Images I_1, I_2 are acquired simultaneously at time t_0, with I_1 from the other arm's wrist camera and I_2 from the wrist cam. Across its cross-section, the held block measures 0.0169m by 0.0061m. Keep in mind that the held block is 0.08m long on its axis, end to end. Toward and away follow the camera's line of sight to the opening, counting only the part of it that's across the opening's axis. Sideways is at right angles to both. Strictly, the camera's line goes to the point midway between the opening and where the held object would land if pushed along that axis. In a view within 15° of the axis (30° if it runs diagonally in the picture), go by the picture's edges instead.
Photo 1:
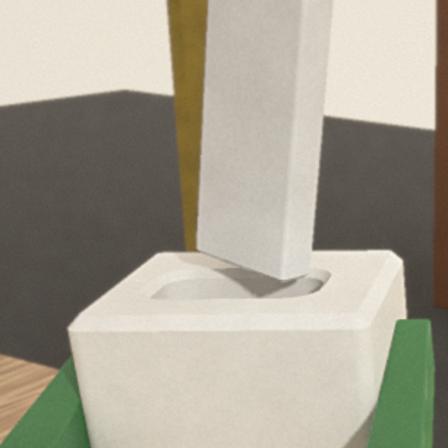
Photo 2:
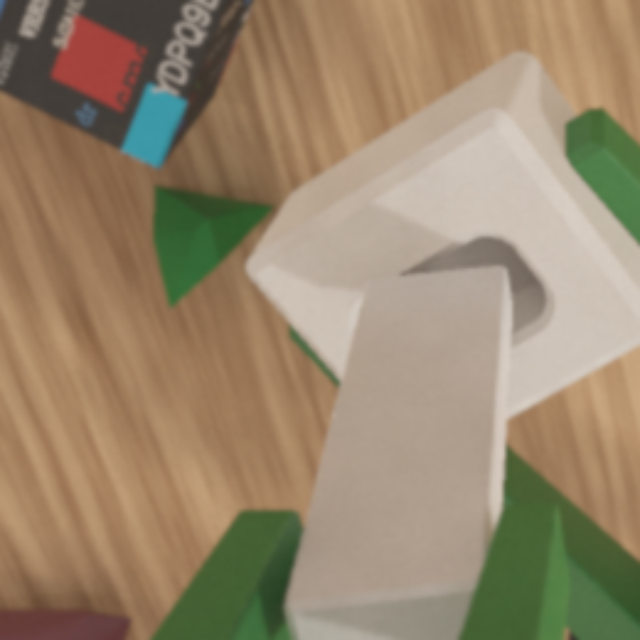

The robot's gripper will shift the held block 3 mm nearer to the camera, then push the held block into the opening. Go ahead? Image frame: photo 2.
Not yet. That move goes the wrong way. Swing the held block's rear end 5° to the left and 9° further from the camera, pivoting on its leading end. Twist it 28° anticlockwise, as seen from its rear end. Move the held block 3 mm further from the camera. Then slide it straight in.
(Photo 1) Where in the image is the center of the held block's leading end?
(252, 265)
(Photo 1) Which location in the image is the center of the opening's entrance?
(237, 282)
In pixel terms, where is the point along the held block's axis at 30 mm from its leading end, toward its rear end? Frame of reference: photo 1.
(266, 54)
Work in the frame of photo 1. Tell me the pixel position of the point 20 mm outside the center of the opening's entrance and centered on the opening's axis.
(219, 142)
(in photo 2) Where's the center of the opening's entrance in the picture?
(451, 315)
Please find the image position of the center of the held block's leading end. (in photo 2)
(440, 293)
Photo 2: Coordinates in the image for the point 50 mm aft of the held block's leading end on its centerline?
(413, 470)
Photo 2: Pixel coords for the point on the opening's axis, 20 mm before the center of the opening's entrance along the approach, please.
(418, 394)
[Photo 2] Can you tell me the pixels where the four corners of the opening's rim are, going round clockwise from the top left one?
(344, 319), (494, 228), (558, 311), (410, 396)
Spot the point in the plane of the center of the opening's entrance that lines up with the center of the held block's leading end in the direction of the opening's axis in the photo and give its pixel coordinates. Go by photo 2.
(442, 288)
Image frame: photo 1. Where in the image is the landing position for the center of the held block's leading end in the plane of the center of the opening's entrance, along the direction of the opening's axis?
(253, 275)
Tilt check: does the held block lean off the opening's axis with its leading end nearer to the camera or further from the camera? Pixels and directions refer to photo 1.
further
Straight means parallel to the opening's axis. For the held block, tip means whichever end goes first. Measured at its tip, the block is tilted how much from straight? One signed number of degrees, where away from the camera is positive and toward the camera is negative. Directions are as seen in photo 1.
+3°
